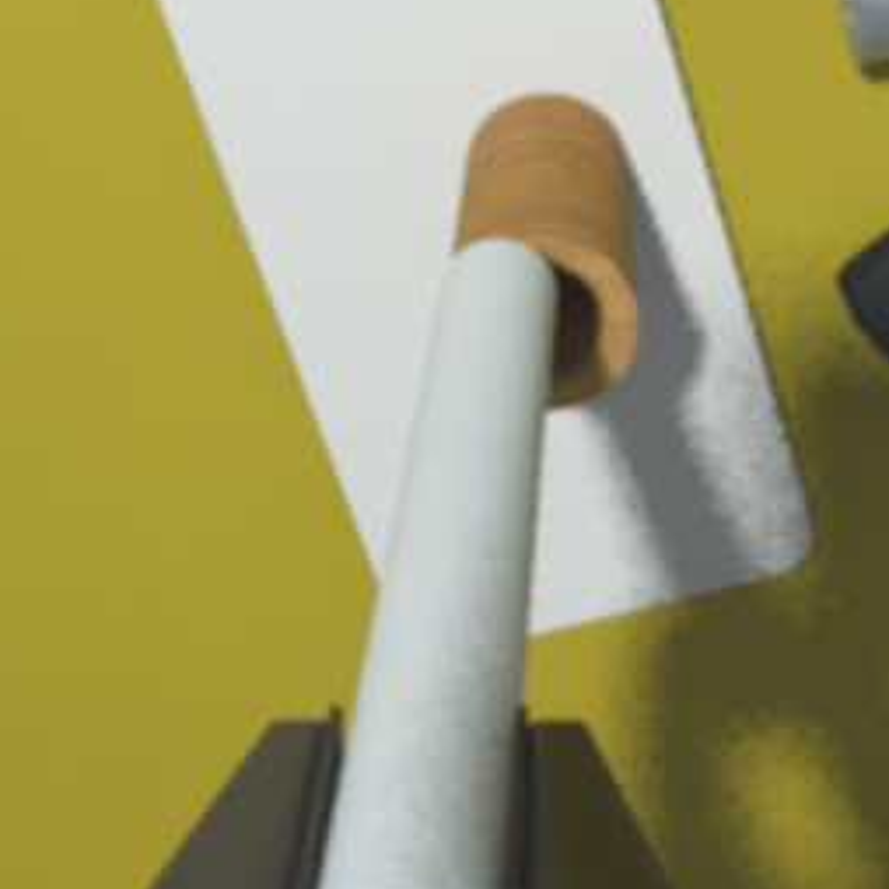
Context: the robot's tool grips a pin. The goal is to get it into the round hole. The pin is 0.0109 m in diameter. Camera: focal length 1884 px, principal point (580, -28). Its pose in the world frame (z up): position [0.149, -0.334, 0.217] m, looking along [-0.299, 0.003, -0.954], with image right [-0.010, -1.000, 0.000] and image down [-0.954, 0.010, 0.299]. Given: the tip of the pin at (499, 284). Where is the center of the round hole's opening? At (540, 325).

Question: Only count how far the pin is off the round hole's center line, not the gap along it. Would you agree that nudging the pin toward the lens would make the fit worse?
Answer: Yes
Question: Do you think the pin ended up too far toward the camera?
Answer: Yes
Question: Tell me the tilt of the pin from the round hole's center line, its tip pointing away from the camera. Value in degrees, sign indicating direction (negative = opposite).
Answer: -1
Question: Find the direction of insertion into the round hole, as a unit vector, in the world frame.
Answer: [0.00, 0.00, -1.00]
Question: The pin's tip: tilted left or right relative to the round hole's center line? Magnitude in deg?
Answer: Right, 1 deg
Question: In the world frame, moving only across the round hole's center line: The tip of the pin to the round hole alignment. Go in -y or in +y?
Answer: -y
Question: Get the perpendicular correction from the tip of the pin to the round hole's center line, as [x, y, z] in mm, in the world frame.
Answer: [-8.6, -3.6, 0.0]
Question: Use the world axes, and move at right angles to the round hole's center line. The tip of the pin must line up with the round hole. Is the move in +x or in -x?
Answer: -x
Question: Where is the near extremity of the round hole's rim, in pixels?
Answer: (544, 268)
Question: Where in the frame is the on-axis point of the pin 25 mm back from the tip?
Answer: (479, 425)
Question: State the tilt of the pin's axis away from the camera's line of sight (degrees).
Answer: 28 deg
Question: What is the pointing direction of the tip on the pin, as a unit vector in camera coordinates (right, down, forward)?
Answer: [0.03, -0.31, 0.95]
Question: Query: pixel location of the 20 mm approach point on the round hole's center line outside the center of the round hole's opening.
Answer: (535, 430)
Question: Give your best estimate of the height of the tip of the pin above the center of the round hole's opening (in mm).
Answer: 8 mm
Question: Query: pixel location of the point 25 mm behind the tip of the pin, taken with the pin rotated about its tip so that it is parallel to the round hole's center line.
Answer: (487, 422)
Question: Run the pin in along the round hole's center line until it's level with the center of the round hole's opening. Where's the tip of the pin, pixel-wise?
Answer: (502, 248)
